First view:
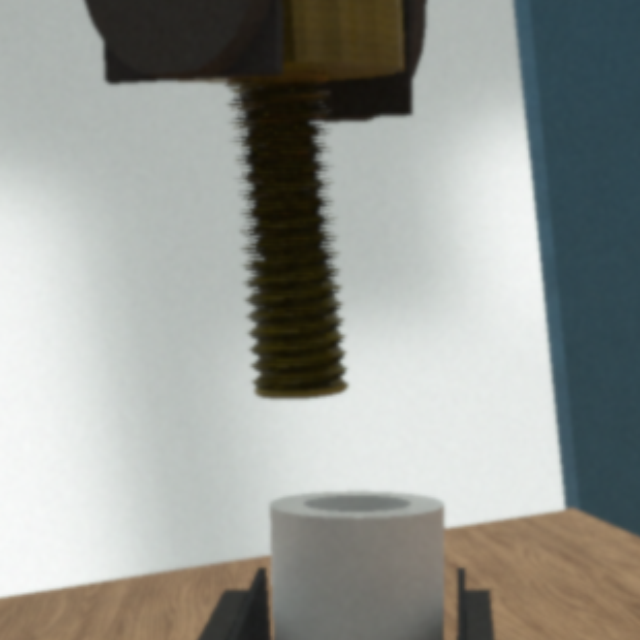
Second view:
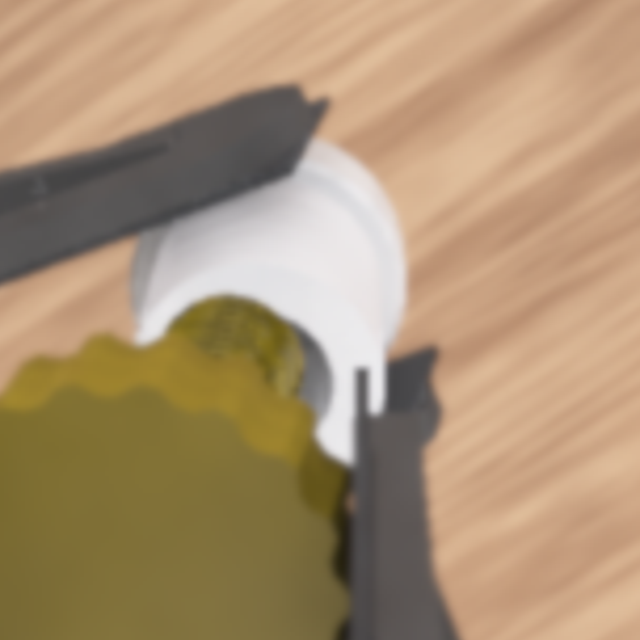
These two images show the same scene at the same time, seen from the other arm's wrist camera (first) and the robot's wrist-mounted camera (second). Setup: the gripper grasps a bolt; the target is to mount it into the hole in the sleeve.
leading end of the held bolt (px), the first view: (301, 392)
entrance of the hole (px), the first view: (357, 503)
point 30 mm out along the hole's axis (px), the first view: (352, 110)
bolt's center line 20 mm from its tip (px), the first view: (280, 125)
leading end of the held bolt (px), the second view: (231, 361)
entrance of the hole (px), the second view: (256, 385)
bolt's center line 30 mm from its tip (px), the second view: (122, 597)
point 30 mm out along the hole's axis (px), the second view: (231, 609)
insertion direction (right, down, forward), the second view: [0.02, -0.40, 0.91]
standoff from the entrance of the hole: 9 mm
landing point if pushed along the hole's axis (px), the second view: (239, 308)
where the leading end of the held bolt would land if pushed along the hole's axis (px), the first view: (304, 500)

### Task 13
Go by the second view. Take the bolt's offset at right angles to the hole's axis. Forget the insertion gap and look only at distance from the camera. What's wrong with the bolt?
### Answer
Too close to the camera.

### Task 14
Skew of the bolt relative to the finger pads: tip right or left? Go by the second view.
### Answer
right

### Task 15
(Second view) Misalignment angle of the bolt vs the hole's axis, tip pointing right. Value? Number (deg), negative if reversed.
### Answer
6

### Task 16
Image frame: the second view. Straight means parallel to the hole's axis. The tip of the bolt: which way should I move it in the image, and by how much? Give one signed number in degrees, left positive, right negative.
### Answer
6°
